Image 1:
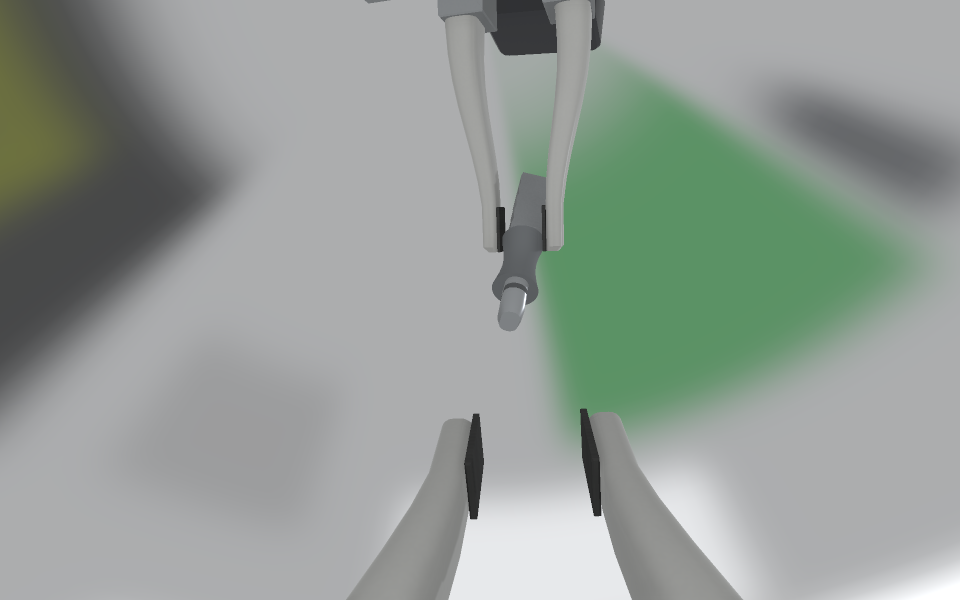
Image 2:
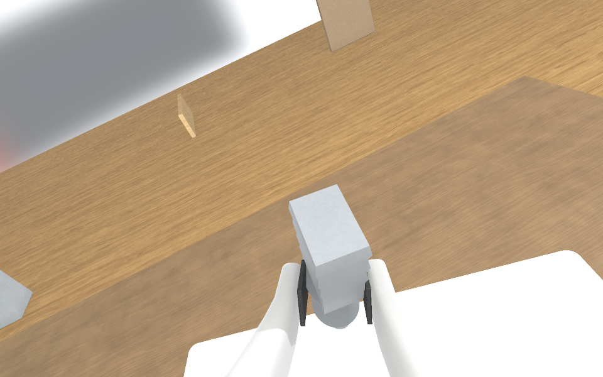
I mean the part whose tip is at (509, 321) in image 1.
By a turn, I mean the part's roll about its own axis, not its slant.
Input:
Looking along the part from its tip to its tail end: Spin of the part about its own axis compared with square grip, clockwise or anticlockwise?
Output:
Clockwise

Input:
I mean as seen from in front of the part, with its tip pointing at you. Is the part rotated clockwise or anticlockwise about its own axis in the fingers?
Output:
Clockwise
